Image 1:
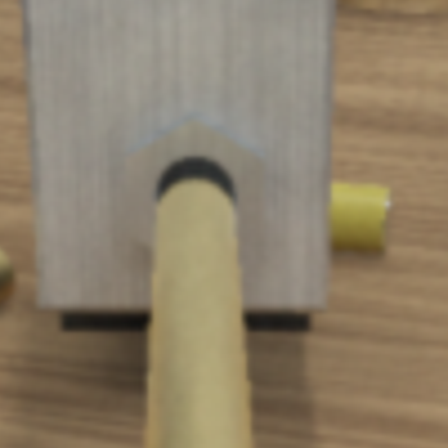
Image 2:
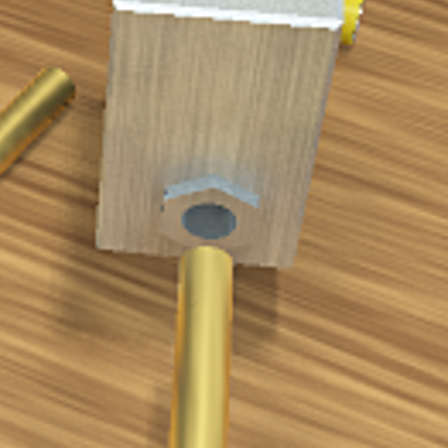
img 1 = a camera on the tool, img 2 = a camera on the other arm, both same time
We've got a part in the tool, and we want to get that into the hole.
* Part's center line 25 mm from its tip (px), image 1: [196, 295]
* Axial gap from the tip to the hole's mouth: 9 mm
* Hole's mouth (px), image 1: [195, 197]
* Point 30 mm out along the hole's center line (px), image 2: [202, 369]
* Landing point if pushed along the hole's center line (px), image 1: [195, 196]
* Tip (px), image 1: [195, 219]
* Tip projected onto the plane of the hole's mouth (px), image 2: [208, 221]
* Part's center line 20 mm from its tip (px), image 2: [202, 363]
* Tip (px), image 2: [206, 263]
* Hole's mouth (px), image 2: [209, 221]
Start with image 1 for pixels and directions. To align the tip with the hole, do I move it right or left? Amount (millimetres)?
0 mm
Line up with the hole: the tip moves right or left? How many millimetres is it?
0 mm
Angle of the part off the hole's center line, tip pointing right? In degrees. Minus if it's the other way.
0
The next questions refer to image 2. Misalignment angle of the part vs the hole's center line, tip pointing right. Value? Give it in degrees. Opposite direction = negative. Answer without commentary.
0
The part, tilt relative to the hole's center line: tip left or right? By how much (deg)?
0°
